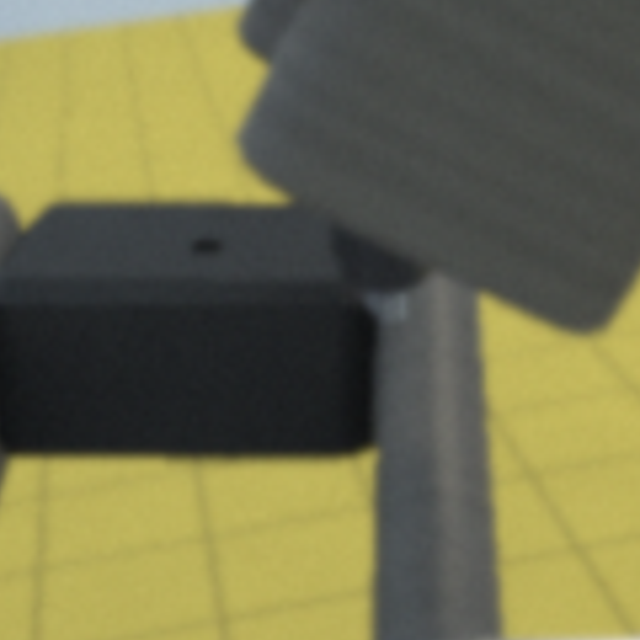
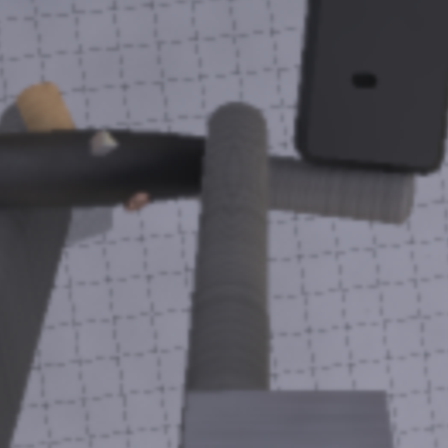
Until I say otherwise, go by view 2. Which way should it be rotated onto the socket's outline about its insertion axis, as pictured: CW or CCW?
CW
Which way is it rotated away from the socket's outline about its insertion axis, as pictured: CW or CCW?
CCW
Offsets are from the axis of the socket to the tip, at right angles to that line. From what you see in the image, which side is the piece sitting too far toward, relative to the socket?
The left
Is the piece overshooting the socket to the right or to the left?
left
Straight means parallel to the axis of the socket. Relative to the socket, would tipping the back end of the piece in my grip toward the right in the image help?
Yes
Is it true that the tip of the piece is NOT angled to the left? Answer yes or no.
yes
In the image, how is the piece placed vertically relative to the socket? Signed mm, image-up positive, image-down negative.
-14 mm
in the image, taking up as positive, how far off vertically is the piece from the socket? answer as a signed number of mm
-14 mm
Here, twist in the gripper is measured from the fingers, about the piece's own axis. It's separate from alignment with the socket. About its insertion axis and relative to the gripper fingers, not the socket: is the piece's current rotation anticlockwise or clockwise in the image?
anticlockwise
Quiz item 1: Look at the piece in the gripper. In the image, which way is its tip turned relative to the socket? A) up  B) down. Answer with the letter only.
B
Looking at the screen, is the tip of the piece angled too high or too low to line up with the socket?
Too low
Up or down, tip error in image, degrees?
Down 3°
